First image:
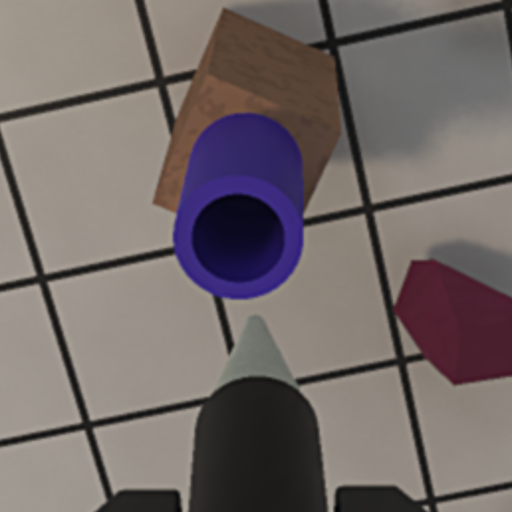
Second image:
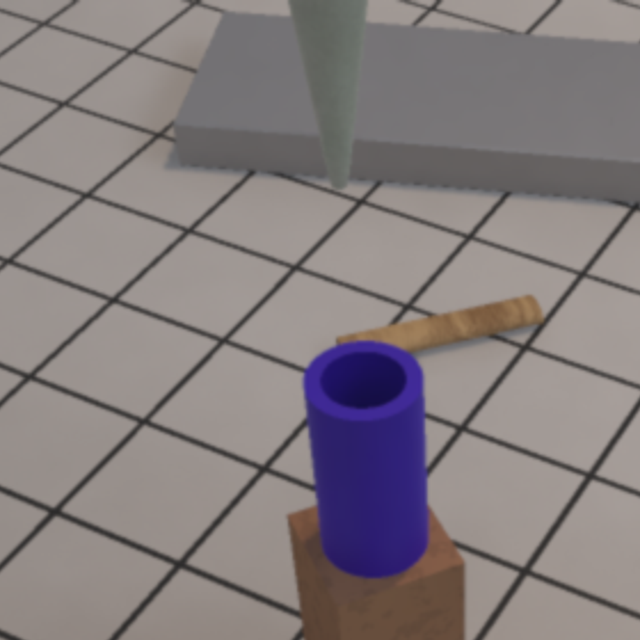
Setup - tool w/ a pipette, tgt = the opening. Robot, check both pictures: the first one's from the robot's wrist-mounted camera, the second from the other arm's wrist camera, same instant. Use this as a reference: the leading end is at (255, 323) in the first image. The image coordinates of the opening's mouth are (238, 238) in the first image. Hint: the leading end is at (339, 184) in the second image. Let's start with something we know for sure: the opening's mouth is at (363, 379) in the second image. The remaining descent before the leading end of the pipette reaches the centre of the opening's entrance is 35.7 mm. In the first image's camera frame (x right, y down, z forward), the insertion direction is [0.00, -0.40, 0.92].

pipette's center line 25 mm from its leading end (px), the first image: (256, 402)
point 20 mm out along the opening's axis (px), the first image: (232, 289)
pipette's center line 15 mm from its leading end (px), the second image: (332, 79)
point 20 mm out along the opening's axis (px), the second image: (355, 268)
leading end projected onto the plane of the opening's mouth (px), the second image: (356, 395)
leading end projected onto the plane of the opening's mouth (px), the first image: (261, 227)

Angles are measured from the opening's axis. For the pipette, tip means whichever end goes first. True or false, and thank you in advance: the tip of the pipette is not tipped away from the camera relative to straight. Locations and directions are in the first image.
False

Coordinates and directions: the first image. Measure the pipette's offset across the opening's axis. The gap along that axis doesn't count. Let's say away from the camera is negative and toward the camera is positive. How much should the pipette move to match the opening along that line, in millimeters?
-1.9 mm

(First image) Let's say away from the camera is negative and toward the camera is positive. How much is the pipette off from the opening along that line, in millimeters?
+1.9 mm

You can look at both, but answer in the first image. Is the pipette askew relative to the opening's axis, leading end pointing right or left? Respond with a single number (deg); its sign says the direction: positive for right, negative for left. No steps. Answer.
-1.5

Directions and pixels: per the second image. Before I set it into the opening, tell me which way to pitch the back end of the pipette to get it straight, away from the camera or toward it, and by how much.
Away from the camera by 3.5°

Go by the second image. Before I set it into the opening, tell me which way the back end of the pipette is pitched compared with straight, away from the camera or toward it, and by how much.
Toward the camera by 3.5°

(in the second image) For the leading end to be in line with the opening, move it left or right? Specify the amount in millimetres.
1.3 mm right

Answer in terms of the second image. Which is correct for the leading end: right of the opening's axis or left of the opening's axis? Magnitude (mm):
1.3 mm left
